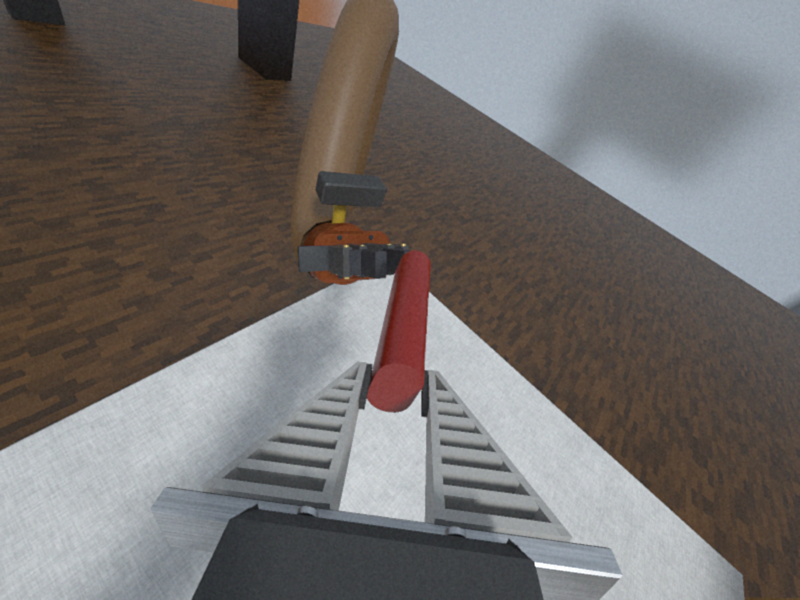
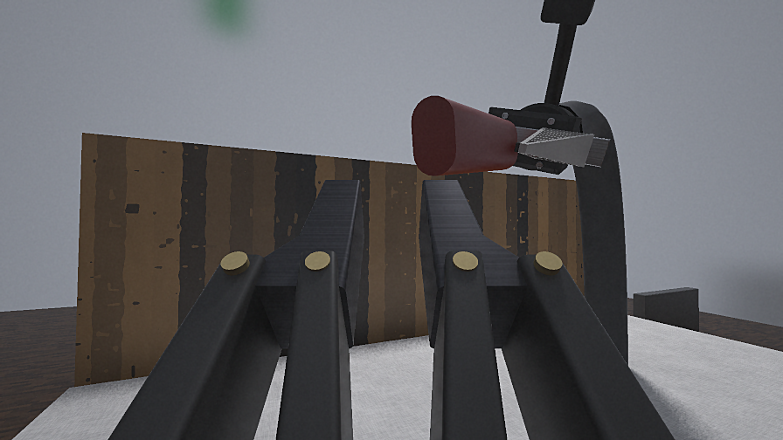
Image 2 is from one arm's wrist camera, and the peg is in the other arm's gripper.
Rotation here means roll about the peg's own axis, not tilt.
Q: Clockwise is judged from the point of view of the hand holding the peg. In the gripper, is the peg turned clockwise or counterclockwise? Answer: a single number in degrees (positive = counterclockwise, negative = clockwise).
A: -16
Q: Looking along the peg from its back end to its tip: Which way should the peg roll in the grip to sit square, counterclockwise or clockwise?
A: Counterclockwise
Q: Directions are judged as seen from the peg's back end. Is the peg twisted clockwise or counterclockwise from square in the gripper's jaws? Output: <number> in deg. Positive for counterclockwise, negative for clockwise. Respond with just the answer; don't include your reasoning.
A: -16
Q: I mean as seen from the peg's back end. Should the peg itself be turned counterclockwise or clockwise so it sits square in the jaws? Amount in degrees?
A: 16° counterclockwise
